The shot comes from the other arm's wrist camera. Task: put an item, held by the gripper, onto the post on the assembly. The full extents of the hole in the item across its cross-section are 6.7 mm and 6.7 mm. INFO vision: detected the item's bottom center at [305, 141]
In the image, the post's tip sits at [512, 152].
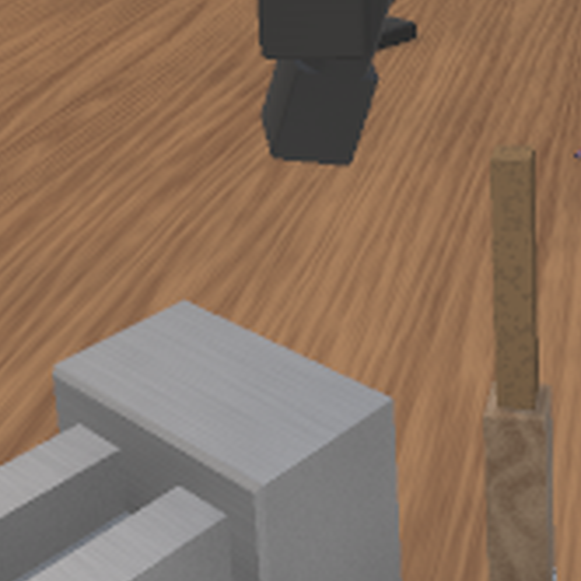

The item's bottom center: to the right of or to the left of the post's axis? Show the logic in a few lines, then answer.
Bottom at [305, 141], post at [512, 152]
Gap along the axis ≈ 6.6 mm
Pushed straight on, it lands at [307, 183]
Its miss has a component of 205.9 px to the left
Scale that way ≈ 6.6 px/mm
Offset = 205.9 / 6.6 = 31.2 mm
Answer: left
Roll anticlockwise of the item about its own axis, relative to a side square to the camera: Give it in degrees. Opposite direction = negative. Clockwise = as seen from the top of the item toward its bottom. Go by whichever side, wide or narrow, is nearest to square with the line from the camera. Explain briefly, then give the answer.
Across its bottom, its midline runs from [264, 136] to [344, 145]
Square to the camera, that would run from [265, 129] to [344, 152]
So it's rolled about 19° anticlockwise
Answer: 19
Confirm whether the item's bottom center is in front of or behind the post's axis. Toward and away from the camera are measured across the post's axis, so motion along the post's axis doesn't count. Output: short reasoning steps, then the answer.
Bottom at [305, 141], post at [512, 152]
Gap along the axis ≈ 6.6 mm
Pushed straight on, it lands at [307, 183]
Its miss has a component of 18.8 px toward the viewer
Scale that way ≈ 2.59 px/mm
Offset = 18.8 / 2.59 = 7.3 mm
Answer: in front
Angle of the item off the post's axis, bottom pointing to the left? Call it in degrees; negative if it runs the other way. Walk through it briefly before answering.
Bottom at [305, 141]
10 mm back along its center line: [323, 82]
If it were straight, that would be at [301, 76]
The difference has a component of 22.3 px to the right
At about 6.96 px/mm, that's 22.3 / 6.96 = 3.2 mm
Its top leans asin(3.2 / 10) = 19° that way, so its bottom points to the left
Answer: 19
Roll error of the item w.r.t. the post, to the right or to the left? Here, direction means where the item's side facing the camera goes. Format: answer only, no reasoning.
right
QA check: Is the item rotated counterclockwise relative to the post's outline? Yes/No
Yes
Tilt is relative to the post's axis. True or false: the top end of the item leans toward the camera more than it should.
True
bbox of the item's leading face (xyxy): [259, 114, 352, 168]
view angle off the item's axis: 60°
